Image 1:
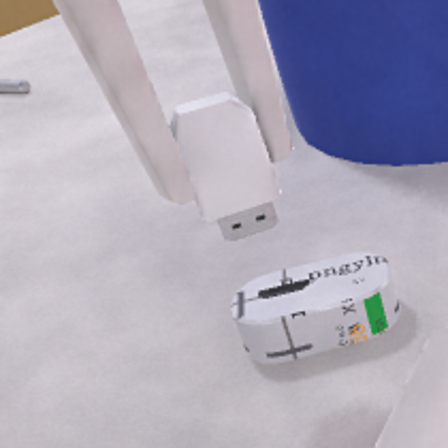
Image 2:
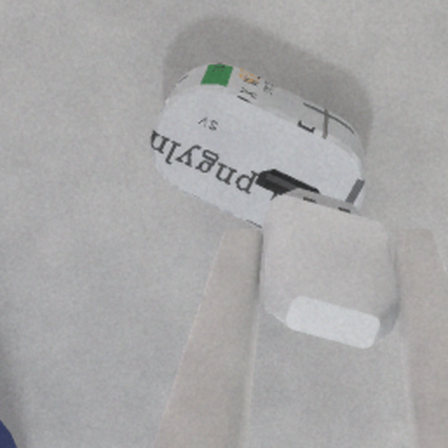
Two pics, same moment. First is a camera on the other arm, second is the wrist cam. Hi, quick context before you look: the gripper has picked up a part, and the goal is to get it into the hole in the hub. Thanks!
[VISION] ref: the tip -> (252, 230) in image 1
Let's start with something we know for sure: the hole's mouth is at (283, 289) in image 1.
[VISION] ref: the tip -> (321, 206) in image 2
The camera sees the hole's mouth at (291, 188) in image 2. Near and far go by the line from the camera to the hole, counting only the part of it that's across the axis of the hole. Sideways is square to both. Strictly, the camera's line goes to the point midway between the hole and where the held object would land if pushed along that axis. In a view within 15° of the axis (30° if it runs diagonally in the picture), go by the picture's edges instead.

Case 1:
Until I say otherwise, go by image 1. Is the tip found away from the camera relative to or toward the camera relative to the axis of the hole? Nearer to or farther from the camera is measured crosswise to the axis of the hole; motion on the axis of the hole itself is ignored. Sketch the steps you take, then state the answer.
Image 1: tip at (252, 230), hole at (283, 289)
Image 2: tip at (321, 206), hole at (291, 188)
Let g be the gap along the axis, d the offset away from image 1's camera, and s the offset to the right in image 1
s ≈ -3.1 mm
In image 1 it looks 17.2 mm out along the axis: 0.83 g + 0.55 d = 17.2
In image 2 it looks 2.5 mm out along the axis: 0.41 g + 0.88 d - 0.22 s = 2.5
Solving: g = 28.0 mm, d = -11.0 mm
Final answer: toward

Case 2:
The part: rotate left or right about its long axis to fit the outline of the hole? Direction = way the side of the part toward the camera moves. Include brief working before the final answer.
Across its tip, its midline runs from (224, 240) to (279, 221)
Matched to the hole, that would run from (224, 237) to (279, 223)
So it's rolled about 9° right
Final answer: left

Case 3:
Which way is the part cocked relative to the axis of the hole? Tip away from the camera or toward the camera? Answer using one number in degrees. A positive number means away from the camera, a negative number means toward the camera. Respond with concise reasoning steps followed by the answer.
If it were straight, the part would be seen about 60° from end-on
It's seen about 57° from end-on
Its back end leans 60 - 57 = 3° toward the camera, so its tip points away from the camera
Final answer: +3

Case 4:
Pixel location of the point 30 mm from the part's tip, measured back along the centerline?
(214, 133)

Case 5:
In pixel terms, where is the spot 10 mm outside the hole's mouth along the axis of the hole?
(274, 261)

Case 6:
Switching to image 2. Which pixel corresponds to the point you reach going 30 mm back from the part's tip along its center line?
(330, 291)

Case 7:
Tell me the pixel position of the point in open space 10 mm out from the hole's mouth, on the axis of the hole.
(288, 210)

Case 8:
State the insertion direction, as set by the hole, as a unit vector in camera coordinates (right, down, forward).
[0.01, -0.31, 0.95]

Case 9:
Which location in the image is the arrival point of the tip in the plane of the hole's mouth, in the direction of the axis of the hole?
(323, 146)

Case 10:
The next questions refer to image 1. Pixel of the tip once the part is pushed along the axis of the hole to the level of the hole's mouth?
(279, 314)

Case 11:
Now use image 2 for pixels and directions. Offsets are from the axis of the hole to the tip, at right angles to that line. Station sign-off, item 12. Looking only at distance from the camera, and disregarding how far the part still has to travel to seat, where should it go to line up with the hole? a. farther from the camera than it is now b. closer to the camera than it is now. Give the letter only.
a
